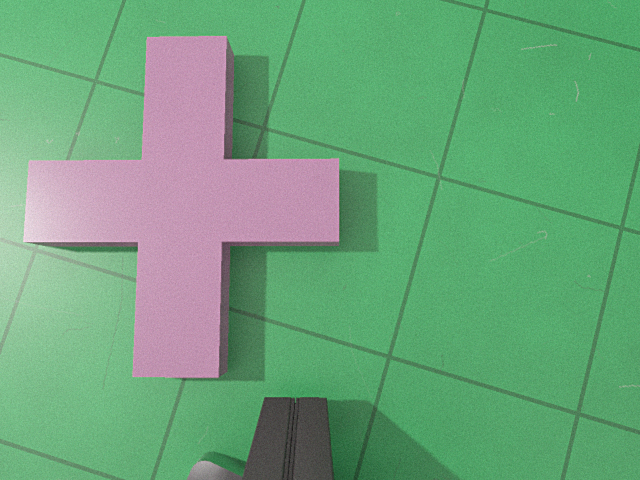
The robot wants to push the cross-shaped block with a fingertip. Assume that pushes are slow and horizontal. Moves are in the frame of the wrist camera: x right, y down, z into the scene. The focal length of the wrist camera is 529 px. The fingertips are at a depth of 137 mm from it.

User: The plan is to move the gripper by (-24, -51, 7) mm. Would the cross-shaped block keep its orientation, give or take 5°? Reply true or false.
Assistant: true

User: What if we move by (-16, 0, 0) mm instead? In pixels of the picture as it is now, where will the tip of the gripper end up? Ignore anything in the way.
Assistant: (232, 421)
